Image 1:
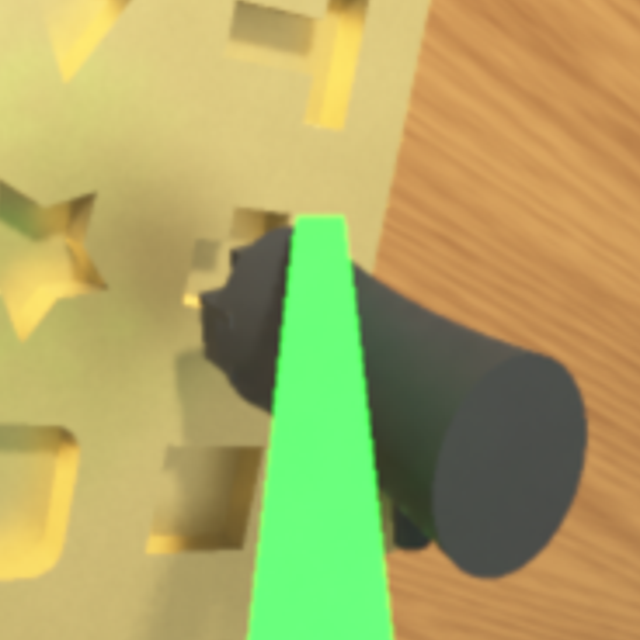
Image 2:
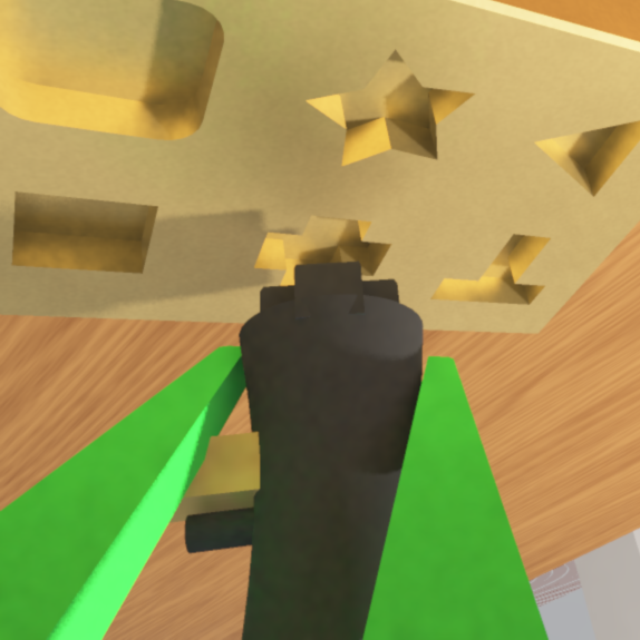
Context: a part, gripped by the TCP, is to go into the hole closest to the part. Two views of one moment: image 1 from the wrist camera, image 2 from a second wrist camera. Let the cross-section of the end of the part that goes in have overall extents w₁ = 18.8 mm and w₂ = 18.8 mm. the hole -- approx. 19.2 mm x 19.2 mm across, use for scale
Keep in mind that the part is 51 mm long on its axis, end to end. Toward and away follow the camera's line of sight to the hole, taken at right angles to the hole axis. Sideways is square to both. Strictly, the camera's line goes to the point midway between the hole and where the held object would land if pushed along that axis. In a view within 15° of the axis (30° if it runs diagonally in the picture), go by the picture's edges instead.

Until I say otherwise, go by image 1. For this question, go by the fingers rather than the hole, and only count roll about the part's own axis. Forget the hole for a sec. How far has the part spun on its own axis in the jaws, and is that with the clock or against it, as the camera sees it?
4 degrees with the clock
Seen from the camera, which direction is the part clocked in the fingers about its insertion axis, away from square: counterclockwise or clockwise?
clockwise
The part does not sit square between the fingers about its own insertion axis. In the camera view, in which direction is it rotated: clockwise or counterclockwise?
Clockwise
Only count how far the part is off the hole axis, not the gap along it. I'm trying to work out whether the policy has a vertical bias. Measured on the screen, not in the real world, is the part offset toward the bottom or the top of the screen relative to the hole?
Bottom
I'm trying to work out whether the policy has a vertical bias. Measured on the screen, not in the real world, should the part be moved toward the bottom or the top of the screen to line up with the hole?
Top
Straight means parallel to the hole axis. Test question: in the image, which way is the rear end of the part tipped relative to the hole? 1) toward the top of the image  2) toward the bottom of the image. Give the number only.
2
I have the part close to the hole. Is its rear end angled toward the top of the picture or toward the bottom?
Bottom
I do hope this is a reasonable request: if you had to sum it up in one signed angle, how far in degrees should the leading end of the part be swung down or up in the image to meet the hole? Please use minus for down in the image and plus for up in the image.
-5°
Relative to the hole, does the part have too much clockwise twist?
No.
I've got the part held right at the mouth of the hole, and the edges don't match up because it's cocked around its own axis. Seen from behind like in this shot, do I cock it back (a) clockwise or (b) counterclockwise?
a
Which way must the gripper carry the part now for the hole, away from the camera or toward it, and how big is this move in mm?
Away from the camera, 3.8 mm.
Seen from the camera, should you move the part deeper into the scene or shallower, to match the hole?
Deeper
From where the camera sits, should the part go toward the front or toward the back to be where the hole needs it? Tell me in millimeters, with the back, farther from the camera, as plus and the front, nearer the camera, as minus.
+3.8 mm
